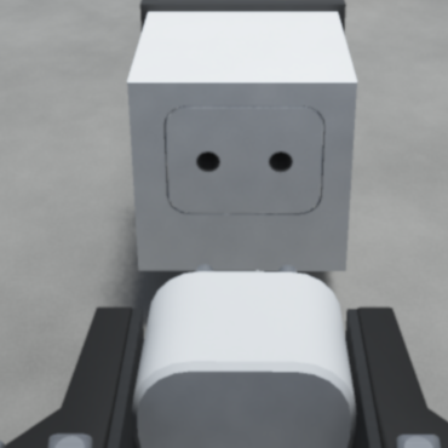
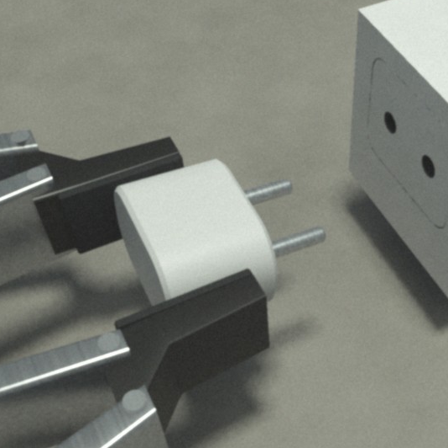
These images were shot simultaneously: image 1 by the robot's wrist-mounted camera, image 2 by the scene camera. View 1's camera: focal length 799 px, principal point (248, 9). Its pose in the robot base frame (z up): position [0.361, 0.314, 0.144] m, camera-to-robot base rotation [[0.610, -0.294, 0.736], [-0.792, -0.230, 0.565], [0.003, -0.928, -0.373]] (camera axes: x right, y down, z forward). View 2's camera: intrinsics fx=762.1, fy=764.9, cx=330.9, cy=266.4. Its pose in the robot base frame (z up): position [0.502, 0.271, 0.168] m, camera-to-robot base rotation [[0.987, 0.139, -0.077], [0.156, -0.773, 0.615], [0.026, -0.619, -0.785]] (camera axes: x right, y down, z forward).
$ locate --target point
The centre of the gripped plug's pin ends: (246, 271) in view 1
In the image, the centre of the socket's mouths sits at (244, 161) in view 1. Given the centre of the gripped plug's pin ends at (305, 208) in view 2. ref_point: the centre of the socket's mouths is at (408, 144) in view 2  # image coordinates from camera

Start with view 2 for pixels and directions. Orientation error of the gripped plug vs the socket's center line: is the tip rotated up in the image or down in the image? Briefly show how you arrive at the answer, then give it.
Tip at (305, 208)
30 mm back along its center line: (198, 243)
If it were straight, that would be at (199, 249)
The difference has a component of 6.6 px up in the image
At about 4.04 px/mm, that's 6.6 / 4.04 = 1.6 mm
Its rear end leans asin(1.6 / 30) = 3° that way, so its tip points down in the image
So: Down

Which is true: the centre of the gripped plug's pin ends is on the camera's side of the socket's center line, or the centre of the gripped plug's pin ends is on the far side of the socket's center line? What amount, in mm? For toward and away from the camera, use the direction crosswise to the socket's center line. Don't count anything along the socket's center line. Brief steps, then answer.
View 2: tip at (305, 208), socket at (408, 144)
View 1: tip at (246, 271), socket at (244, 161)
Let g be the gap along the axis, d the offset away from view 2's camera, and s the offset downward in view 2
s ≈ 6.4 mm
In view 2 it looks 30.8 mm out along the axis: 0.89 g + 0.45 d - 0.01 s = 30.8
In view 1 it looks 0.5 mm across the axis (right is positive): -0.64 d + 0.77 s = 0.5
Solving: g = 31.2 mm, d = 6.9 mm
So: Far side, 6.9 mm

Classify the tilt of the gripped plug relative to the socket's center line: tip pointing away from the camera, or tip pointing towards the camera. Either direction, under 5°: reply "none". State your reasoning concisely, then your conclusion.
If it were straight, the gripped plug would be seen about 72° from end-on
It's seen about 69° from end-on
Its rear end leans 72 - 69 = 3° towards the camera, so its tip points away from the camera
So: none

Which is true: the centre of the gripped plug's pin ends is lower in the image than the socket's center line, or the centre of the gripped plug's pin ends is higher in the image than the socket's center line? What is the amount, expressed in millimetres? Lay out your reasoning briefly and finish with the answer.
Tip at (305, 208), socket at (408, 144)
Gap along the axis ≈ 31.2 mm
Pushed straight in, it lands at (405, 170)
Its miss has a component of 23.7 px down in the image
Scale that way ≈ 3.72 px/mm
Offset = 23.7 / 3.72 = 6.4 mm
So: Lower, 6.4 mm
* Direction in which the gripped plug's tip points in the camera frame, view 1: [0.01, -0.30, 0.95]
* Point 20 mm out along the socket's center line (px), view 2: (343, 168)
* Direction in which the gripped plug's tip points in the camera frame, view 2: [0.88, -0.31, 0.37]
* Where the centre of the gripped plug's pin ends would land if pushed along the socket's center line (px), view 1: (246, 191)
